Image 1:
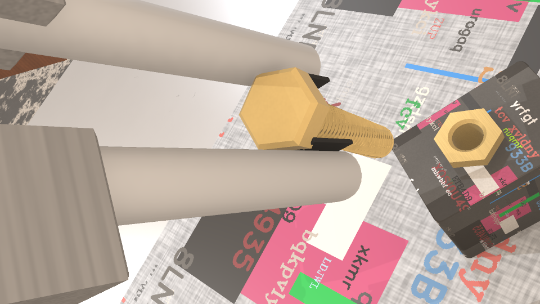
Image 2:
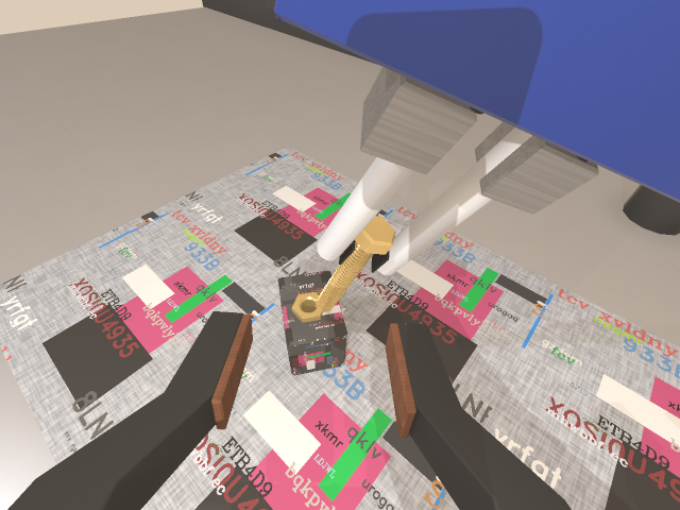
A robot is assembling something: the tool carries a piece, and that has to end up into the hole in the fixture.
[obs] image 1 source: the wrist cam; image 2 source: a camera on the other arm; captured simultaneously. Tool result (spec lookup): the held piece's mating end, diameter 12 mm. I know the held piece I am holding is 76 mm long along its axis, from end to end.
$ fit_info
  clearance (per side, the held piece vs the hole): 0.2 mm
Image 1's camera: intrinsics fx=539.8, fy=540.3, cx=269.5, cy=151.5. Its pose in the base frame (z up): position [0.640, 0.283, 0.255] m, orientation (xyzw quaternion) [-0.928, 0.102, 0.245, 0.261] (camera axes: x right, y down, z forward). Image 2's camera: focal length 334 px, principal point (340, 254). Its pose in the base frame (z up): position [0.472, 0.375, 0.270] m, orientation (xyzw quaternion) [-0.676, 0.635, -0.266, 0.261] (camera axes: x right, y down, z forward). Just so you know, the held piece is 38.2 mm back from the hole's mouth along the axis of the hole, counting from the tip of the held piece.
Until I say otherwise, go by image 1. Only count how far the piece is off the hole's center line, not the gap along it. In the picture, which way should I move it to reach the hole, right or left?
right

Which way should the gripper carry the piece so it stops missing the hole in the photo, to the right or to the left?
It should carry it to the right.

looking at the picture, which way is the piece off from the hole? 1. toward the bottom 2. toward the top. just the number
1

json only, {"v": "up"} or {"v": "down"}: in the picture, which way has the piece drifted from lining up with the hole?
{"v": "down"}

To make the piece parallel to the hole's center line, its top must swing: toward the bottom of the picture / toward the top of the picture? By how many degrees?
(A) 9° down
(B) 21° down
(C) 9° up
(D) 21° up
D
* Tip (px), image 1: (378, 142)
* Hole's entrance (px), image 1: (466, 135)
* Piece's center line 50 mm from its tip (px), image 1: (319, 123)
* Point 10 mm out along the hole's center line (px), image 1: (460, 123)
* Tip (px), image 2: (323, 304)
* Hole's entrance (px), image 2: (308, 304)
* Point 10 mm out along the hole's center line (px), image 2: (308, 297)
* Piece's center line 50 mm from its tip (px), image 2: (355, 259)
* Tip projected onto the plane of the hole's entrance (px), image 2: (323, 335)
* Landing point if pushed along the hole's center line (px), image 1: (411, 184)

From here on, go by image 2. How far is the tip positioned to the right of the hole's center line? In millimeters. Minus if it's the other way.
10.3

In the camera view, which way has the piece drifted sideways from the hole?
To the right

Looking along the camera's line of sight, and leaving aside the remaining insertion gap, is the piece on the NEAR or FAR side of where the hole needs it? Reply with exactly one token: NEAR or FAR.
NEAR

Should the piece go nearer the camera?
No

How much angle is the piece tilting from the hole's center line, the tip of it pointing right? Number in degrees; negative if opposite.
-20

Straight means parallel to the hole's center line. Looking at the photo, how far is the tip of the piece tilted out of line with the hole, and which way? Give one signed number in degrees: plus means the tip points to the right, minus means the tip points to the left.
-20°
